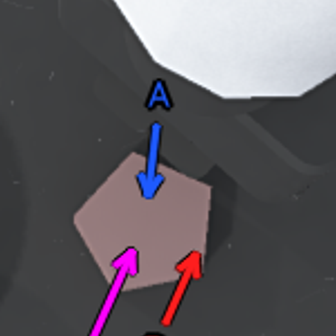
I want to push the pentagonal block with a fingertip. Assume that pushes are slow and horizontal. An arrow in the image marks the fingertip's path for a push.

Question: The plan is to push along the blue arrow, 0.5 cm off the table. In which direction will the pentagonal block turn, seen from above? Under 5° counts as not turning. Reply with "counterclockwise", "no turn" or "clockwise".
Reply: no turn
